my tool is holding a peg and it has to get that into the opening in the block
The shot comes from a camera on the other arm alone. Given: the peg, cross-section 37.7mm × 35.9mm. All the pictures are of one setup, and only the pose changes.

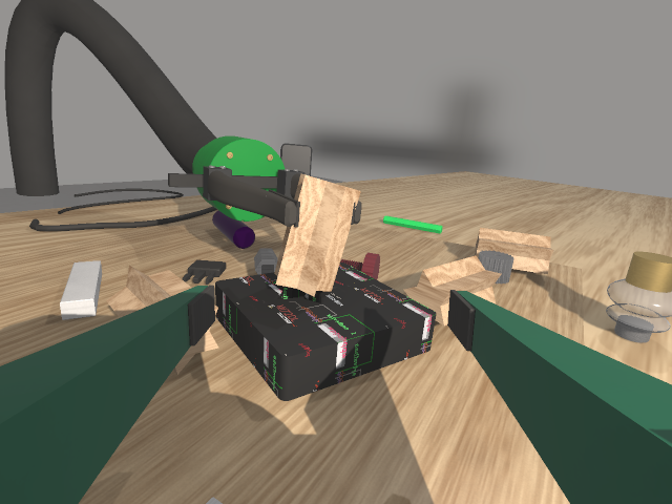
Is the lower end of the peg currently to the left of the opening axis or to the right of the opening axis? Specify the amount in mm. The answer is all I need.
0.7 mm left
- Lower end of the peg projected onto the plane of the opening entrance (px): (300, 292)

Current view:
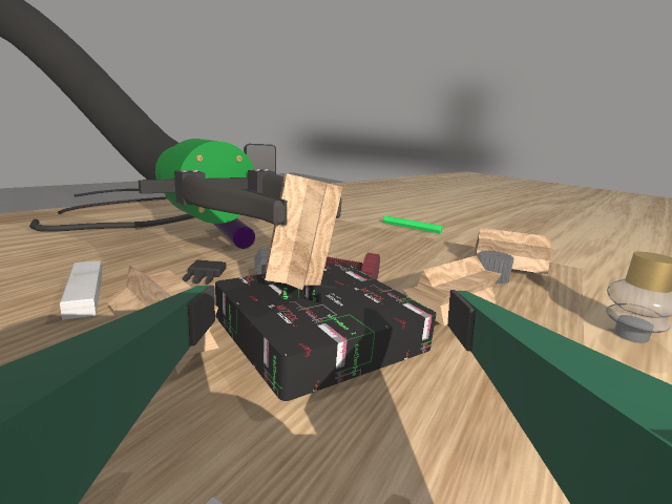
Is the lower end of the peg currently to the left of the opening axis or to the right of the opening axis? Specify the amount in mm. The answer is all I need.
7.4 mm left
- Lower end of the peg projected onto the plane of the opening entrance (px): (289, 285)

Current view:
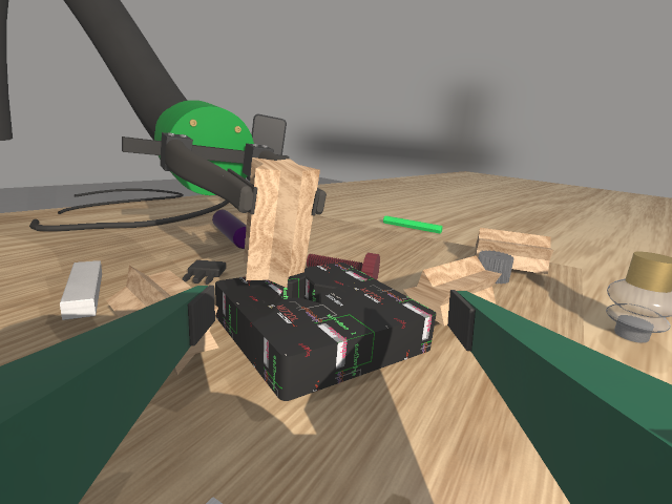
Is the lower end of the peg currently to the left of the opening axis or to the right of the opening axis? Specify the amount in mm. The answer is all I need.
18.4 mm left
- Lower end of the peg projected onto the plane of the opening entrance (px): (271, 291)
